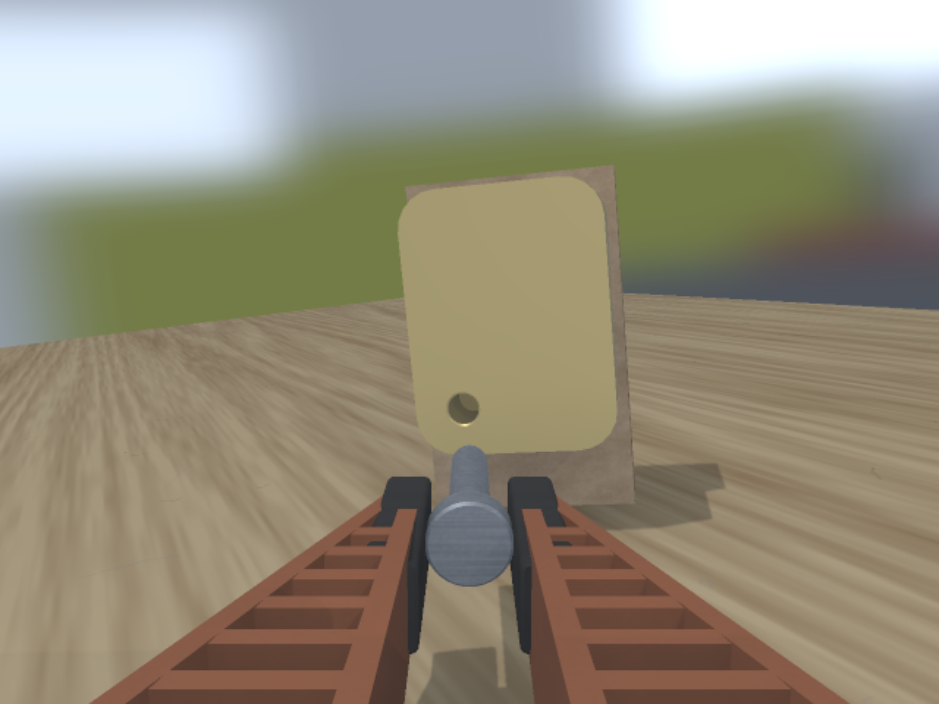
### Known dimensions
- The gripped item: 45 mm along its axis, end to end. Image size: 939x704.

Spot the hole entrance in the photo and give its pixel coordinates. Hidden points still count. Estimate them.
(462, 409)
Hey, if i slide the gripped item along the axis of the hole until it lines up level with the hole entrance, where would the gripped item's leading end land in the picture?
(493, 425)
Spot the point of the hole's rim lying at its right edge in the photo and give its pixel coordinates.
(478, 409)
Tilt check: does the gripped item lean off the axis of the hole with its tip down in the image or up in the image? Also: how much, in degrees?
1 degree down
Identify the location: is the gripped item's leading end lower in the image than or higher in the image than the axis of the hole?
lower
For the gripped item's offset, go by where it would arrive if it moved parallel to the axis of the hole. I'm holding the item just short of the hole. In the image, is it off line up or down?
down
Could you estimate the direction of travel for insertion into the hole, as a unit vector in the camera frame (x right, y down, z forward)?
[0.19, -0.16, 0.97]
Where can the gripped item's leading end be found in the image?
(469, 462)
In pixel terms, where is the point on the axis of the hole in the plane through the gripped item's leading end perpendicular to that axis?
(434, 443)
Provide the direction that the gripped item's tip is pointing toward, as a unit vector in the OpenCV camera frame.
[0.00, -0.15, 0.99]
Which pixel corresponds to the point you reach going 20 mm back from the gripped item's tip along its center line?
(469, 493)
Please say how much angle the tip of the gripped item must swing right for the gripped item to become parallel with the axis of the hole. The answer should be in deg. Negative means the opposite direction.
11
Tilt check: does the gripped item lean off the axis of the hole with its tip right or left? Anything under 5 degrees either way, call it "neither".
left
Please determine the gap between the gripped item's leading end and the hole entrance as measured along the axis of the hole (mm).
31
